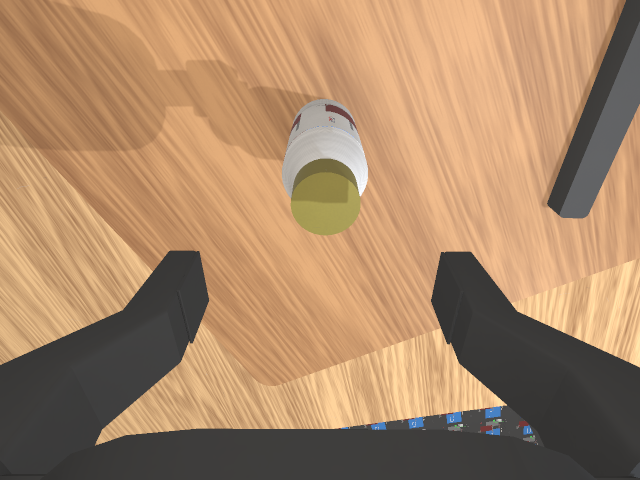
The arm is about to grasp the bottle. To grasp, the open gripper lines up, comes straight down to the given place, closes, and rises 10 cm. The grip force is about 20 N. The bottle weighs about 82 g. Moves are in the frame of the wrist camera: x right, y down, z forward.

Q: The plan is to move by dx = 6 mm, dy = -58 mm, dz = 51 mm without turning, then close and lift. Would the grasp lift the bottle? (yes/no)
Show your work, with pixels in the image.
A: Open fingertips: [257, 121] and [410, 122]
Their height above the table: 84 mm
Way in: clear.
Between the pads: nothing. They close 5 mm to the side of it.
Answer: no
